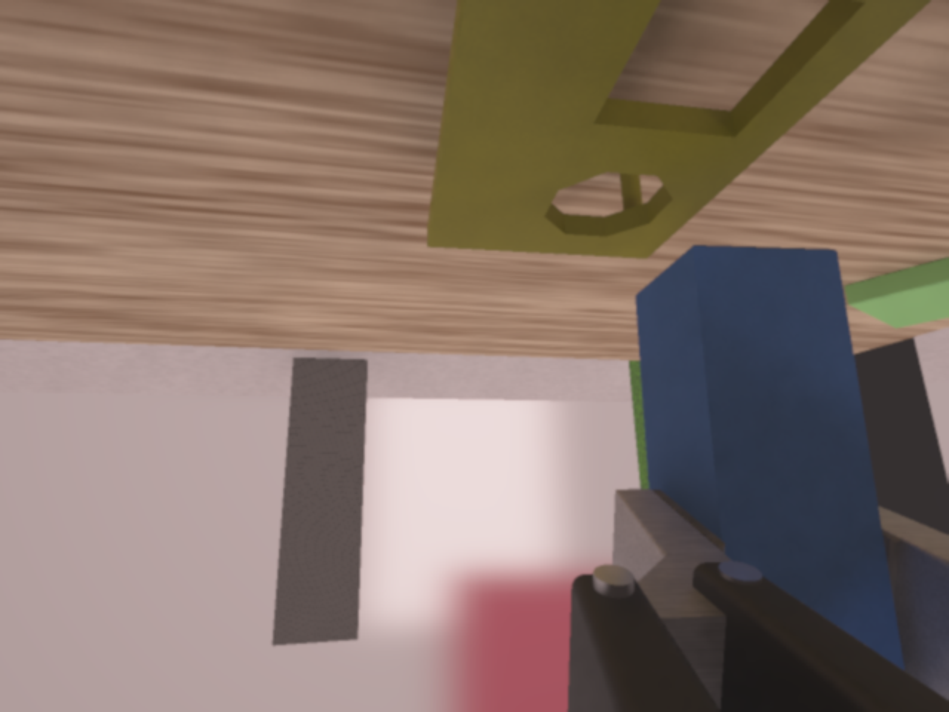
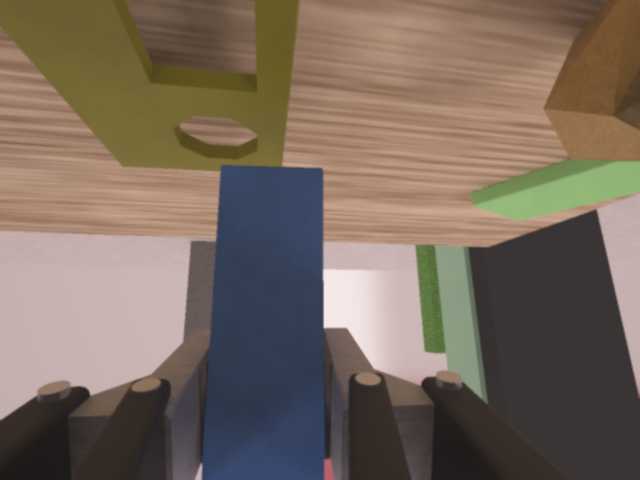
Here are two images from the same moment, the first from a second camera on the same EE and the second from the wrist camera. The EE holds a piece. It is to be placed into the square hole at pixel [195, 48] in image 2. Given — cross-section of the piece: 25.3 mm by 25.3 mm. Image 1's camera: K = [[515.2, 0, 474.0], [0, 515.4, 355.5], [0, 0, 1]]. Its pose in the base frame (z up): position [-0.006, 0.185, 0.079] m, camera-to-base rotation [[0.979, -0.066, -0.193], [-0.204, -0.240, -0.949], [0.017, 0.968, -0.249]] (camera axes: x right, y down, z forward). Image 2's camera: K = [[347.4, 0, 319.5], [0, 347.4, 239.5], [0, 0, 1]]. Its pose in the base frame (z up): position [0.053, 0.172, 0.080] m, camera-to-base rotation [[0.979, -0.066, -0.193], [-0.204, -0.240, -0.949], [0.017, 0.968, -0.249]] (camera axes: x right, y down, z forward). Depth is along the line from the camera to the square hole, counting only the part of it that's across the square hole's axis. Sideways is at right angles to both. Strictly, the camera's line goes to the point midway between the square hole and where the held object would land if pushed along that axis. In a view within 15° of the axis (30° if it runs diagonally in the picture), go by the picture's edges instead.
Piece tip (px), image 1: x=724, y=273
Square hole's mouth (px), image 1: x=710, y=71
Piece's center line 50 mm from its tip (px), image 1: x=754, y=548
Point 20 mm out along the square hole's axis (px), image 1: x=730, y=195
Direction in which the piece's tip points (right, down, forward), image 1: [0.00, -0.98, 0.21]
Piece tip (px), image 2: x=275, y=184
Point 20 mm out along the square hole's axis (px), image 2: x=187, y=131
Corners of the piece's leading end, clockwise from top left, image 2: x=223, y=164, x=321, y=167, x=315, y=198, x=238, y=197
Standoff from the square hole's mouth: 18.4 mm
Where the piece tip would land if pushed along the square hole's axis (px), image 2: x=276, y=126
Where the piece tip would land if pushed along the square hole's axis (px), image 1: x=711, y=188
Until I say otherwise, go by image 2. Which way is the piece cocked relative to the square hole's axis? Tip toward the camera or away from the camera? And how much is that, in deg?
Toward, 2°
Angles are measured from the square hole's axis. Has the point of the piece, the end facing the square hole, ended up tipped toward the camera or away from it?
Toward the camera
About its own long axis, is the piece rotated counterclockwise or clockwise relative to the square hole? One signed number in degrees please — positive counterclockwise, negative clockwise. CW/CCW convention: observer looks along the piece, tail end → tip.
5
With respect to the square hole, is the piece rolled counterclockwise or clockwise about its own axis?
Counterclockwise
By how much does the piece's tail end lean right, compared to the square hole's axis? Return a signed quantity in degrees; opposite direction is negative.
0
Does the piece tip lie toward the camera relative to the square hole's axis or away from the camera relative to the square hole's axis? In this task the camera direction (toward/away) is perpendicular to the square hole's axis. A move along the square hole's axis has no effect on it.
Away
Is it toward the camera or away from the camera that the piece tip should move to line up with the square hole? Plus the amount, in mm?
Toward, 26.0 mm
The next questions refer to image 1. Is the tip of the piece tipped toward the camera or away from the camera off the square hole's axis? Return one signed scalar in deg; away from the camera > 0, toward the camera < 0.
-2
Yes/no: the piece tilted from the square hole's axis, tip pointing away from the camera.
No
